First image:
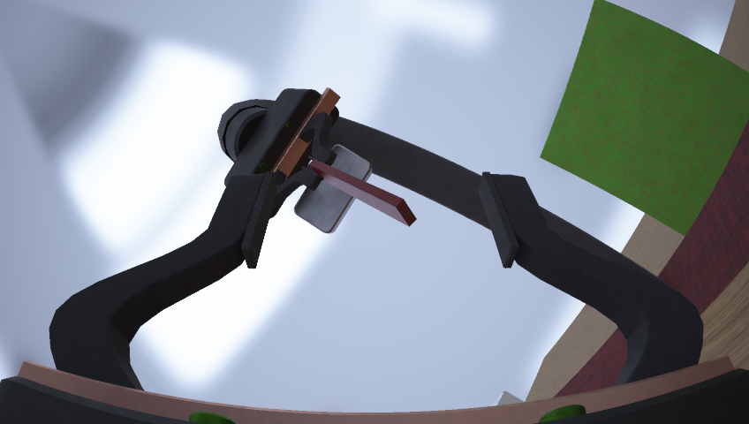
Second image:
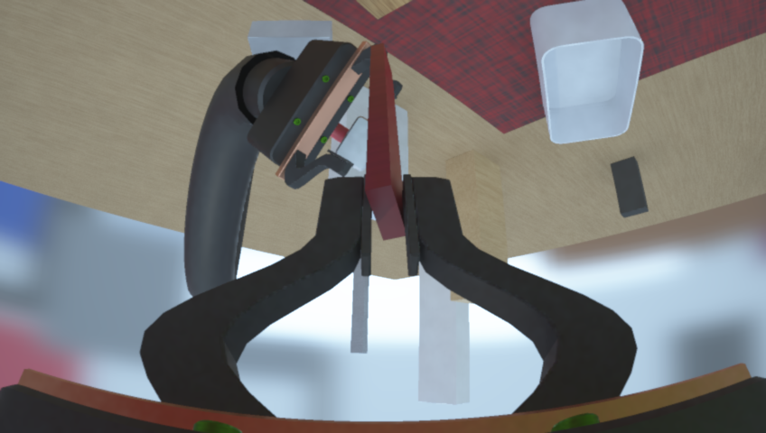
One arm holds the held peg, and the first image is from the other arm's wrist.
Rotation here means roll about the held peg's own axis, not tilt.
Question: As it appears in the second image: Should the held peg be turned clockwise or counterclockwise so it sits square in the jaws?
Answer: Clockwise
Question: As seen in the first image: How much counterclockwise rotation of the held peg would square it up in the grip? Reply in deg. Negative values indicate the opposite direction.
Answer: +15
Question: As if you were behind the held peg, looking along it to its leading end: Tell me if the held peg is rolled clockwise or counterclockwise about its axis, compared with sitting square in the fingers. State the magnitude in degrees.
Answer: Counterclockwise, 15°
